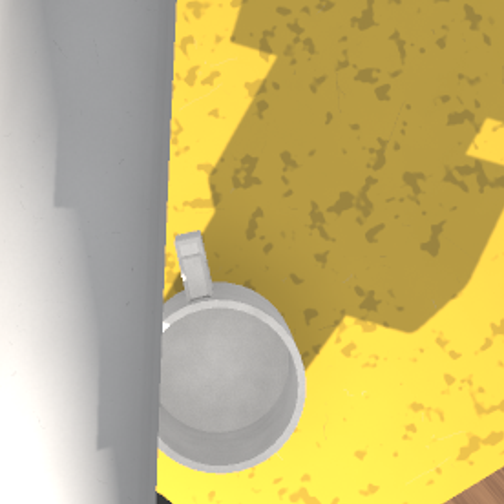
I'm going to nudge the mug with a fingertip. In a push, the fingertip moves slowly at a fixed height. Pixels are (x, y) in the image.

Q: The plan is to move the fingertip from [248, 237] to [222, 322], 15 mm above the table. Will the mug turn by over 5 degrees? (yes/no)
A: no
